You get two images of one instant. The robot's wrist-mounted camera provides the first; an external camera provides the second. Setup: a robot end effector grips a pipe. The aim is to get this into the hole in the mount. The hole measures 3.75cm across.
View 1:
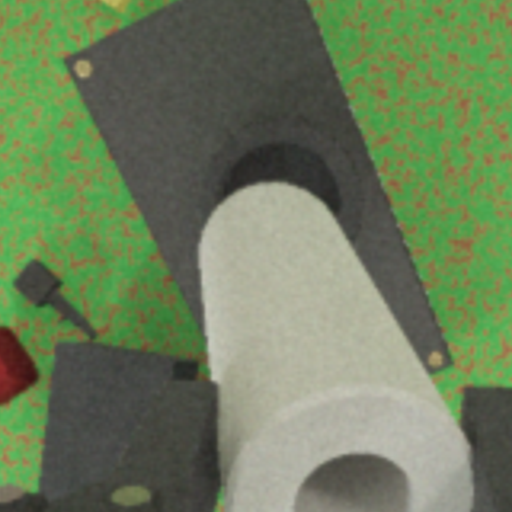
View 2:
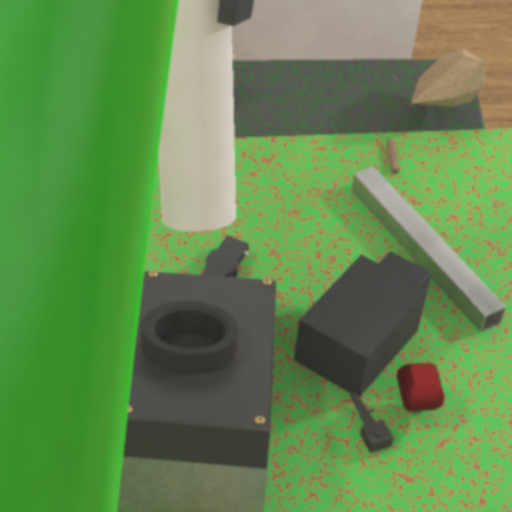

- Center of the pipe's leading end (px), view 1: (272, 256)
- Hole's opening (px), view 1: (281, 206)
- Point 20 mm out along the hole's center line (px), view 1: (278, 215)
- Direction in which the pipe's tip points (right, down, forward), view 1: [-0.14, -0.48, 0.86]
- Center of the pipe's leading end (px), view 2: (198, 218)
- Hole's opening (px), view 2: (189, 326)
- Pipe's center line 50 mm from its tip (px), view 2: (195, 120)
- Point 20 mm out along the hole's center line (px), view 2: (191, 293)
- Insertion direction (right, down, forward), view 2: [0.00, 0.82, 0.57]
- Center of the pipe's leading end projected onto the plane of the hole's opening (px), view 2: (193, 322)
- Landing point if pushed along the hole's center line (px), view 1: (281, 218)
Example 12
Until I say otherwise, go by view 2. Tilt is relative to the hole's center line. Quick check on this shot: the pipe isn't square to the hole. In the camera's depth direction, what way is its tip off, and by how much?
Toward the camera, 8°
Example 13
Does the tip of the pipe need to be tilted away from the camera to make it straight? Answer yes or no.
yes
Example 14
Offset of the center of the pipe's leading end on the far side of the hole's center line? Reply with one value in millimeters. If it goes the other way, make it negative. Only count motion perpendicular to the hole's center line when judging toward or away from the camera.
3
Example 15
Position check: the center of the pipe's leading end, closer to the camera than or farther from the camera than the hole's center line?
Farther
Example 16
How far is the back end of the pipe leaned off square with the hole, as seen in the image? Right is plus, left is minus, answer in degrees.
-5°
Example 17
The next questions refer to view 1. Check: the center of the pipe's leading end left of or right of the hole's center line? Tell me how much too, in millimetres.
0 mm
